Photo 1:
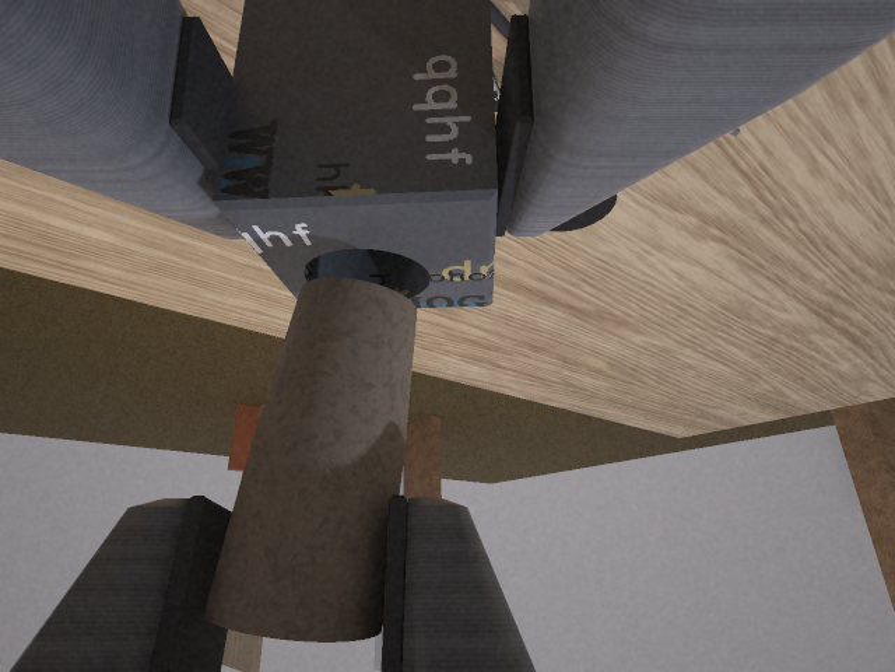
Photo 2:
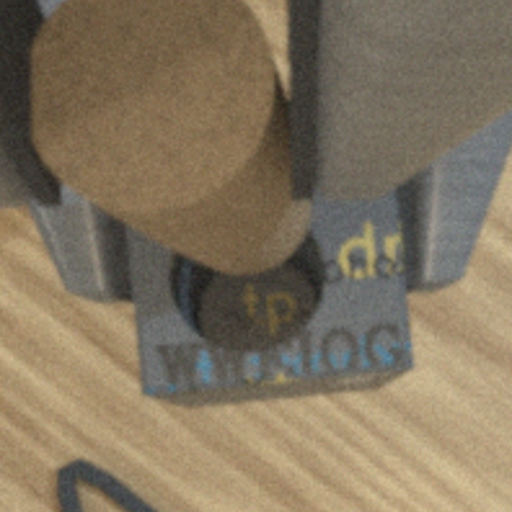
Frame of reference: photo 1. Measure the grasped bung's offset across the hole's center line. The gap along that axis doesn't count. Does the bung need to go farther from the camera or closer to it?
Farther from the camera, by 6.6 mm.
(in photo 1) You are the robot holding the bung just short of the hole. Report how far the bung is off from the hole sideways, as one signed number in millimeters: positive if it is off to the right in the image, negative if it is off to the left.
-1.0 mm
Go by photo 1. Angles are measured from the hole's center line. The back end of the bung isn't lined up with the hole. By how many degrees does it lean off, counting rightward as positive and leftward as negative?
-8°
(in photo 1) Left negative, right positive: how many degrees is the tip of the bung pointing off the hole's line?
8°
